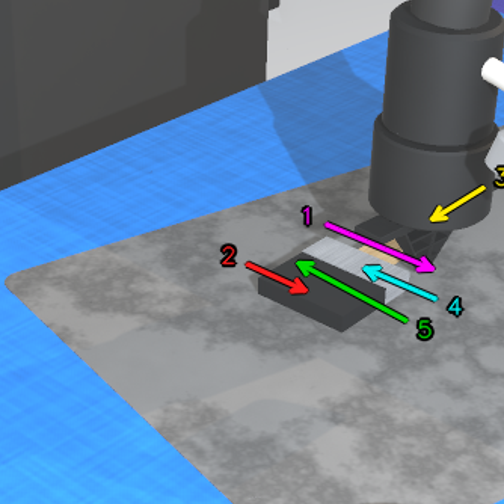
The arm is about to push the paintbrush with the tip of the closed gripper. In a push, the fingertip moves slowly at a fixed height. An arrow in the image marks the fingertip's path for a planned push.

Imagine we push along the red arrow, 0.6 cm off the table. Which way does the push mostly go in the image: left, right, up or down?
right

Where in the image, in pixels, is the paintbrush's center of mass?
[362, 265]

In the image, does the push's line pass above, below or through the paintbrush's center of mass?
Below it

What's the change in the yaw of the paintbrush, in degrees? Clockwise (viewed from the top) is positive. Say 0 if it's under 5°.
-13
